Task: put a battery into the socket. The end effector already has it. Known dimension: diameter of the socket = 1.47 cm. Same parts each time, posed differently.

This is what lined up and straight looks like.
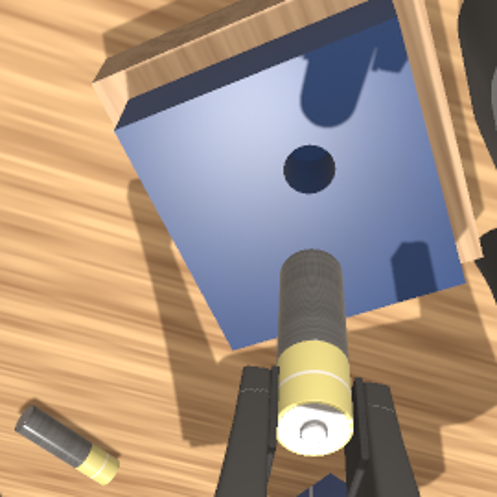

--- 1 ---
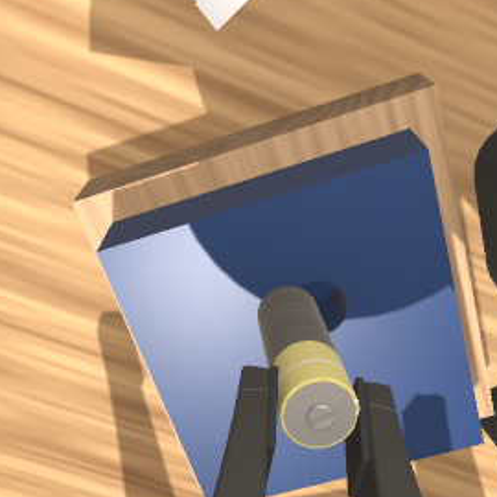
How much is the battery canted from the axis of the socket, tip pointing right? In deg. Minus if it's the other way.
-5
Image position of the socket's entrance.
[317, 308]
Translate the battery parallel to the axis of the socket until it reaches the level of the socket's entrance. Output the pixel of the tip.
[286, 300]

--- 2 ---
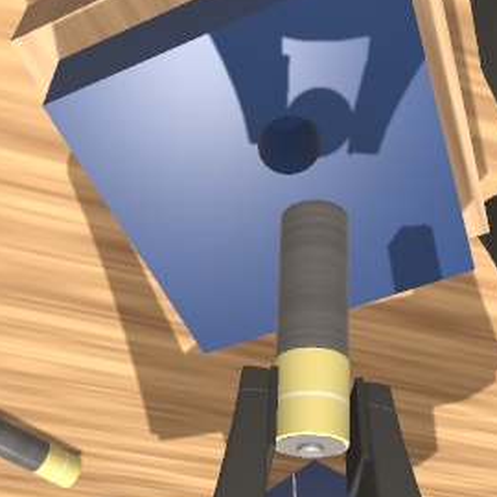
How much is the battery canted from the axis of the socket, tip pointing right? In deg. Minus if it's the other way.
7
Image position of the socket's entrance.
[289, 146]
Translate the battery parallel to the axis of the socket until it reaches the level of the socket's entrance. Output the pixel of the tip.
[306, 156]

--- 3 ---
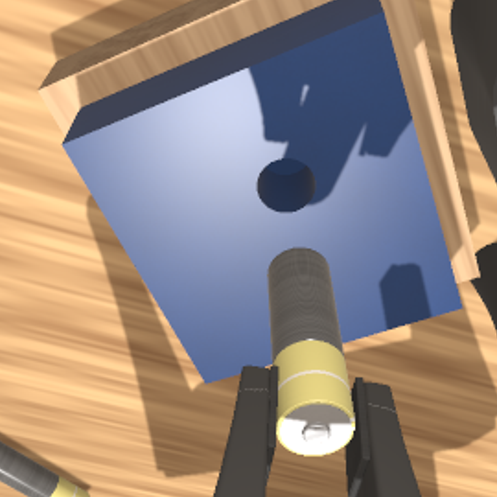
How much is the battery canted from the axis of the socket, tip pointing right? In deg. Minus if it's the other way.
-2
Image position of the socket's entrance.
[286, 186]
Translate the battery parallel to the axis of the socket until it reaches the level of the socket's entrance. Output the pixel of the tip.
[296, 213]

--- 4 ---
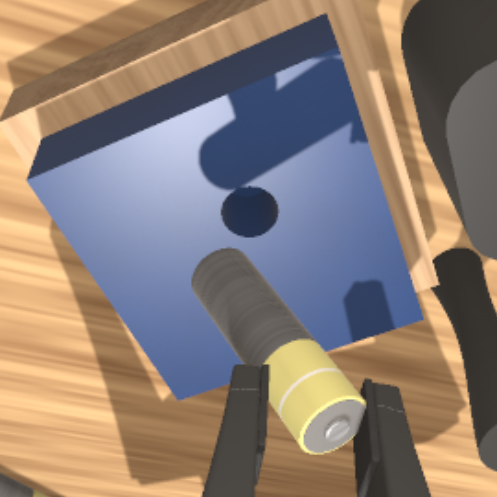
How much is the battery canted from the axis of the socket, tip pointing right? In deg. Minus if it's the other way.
-24
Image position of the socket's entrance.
[249, 212]
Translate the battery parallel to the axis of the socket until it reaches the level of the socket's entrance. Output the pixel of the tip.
[218, 203]
